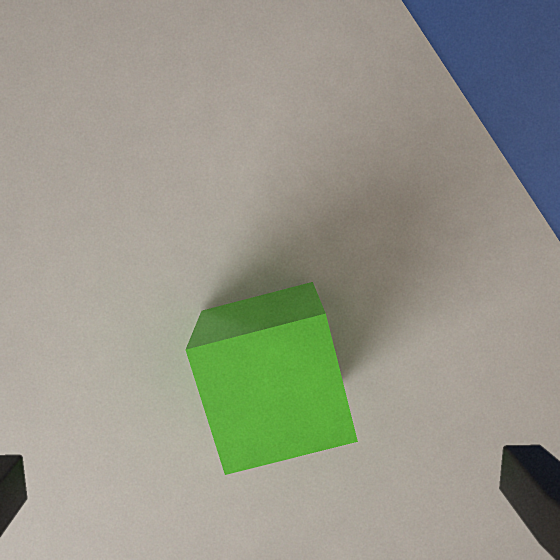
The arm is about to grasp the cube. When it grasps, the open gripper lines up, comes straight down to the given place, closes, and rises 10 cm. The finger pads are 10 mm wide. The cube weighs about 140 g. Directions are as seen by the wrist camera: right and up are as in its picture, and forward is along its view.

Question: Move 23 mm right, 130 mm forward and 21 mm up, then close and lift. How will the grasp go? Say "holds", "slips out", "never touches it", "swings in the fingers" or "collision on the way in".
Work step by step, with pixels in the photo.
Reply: Open fingertips: (218, 321) and (432, 318)
Their height above the table: 20 mm
Way in: a finger hits the cube at (210, 343).
Answer: collision on the way in
